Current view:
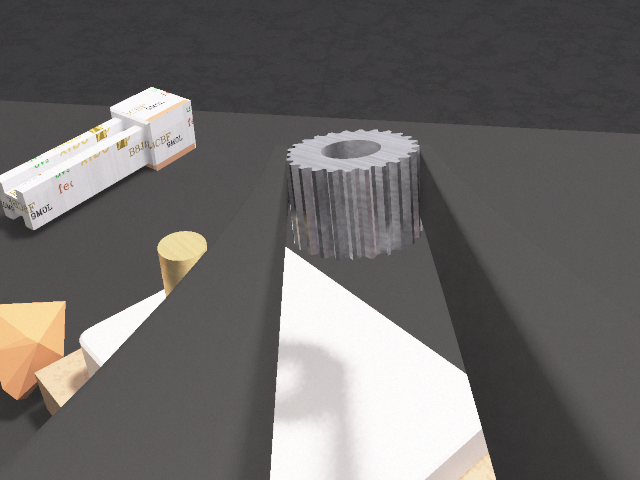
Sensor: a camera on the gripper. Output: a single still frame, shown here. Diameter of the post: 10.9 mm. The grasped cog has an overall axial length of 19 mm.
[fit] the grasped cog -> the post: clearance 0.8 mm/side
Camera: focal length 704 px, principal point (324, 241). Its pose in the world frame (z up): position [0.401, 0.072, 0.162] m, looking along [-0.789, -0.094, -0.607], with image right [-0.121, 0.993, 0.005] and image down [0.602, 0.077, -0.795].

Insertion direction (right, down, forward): [0.00, 0.79, 0.61]
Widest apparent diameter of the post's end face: 49 px
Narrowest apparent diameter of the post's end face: 29 px
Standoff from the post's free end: 6.7 mm
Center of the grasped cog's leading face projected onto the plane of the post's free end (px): (356, 256)
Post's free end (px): (182, 245)

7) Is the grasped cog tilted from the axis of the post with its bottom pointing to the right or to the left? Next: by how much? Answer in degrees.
Right, 4°

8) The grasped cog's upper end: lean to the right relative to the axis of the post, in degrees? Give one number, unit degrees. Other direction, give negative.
-4

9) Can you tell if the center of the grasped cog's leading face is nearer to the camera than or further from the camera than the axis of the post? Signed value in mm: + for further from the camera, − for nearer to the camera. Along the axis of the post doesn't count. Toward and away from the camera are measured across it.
-7.3
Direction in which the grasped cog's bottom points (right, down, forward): [0.09, 0.90, 0.42]
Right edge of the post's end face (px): (206, 244)

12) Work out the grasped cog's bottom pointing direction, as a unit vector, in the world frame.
[0.20, 0.12, -0.97]

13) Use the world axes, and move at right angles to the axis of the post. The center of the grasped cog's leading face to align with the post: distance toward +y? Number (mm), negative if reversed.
-39.2

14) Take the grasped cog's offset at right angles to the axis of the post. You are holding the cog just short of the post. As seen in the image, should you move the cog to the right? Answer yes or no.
No

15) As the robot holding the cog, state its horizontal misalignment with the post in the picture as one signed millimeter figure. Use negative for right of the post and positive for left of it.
-38.6 mm

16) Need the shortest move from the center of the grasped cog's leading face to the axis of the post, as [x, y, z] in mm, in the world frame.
[1.2, -39.2, 0.0]
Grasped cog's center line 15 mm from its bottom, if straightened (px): (359, 172)

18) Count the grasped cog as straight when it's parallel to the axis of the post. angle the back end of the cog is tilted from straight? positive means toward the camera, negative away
-13°
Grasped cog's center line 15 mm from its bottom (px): (352, 165)
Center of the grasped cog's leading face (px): (357, 231)
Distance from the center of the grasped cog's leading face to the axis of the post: 39.3 mm
